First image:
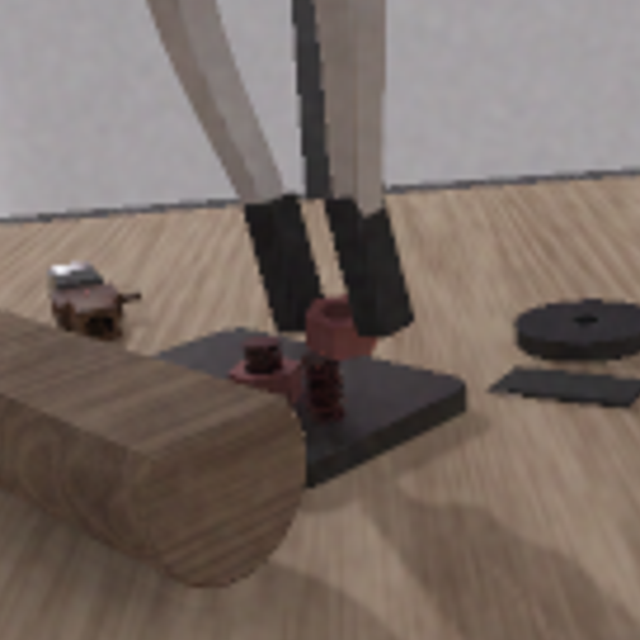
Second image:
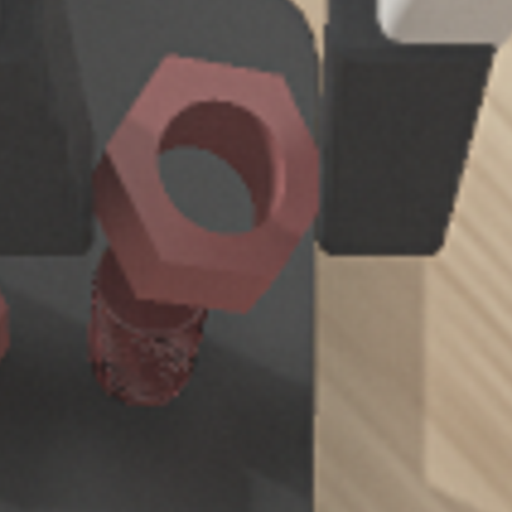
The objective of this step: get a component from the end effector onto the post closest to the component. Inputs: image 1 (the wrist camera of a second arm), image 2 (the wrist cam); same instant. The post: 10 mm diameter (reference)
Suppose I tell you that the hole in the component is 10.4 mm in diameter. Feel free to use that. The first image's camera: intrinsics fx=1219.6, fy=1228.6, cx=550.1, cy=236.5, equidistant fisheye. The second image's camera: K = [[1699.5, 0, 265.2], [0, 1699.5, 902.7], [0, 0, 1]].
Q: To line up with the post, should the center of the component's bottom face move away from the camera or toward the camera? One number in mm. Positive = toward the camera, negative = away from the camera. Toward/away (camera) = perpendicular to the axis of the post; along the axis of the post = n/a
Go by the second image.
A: 5.5

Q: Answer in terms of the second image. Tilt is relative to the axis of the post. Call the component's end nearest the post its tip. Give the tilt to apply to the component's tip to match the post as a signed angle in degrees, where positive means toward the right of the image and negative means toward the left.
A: +10°

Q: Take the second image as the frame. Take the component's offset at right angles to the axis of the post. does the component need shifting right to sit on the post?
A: no

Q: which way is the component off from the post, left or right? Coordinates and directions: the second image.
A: right
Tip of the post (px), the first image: (320, 355)
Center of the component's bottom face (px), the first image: (343, 342)
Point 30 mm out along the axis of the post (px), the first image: (308, 231)
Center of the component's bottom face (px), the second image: (194, 210)
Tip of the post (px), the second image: (153, 279)
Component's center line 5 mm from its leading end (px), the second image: (210, 185)
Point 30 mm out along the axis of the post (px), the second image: (183, 68)
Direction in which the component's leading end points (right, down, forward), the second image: [-0.30, 0.01, 0.95]
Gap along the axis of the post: 2.3 mm
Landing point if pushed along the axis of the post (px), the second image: (191, 224)
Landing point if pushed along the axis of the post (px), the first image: (344, 351)

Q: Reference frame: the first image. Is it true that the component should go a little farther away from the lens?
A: No

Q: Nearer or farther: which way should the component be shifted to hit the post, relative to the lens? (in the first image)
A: Nearer
